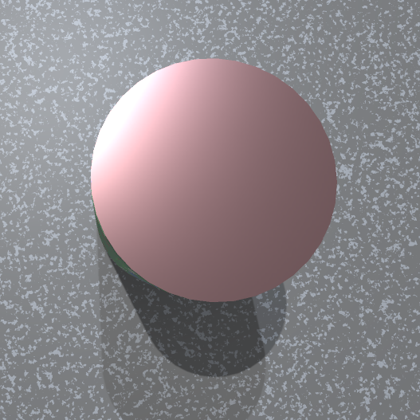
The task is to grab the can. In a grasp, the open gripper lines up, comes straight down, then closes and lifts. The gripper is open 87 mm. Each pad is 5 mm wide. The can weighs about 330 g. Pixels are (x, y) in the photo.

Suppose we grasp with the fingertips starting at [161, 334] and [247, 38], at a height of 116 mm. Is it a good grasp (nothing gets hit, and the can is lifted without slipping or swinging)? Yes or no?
Yes
